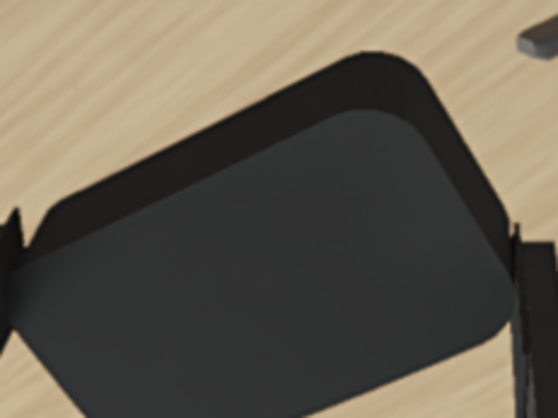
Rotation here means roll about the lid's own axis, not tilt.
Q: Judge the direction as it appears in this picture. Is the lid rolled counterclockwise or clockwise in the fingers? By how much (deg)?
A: counterclockwise, 29 degrees
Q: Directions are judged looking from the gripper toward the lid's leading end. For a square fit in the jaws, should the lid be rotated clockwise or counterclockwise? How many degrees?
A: clockwise, 29 degrees
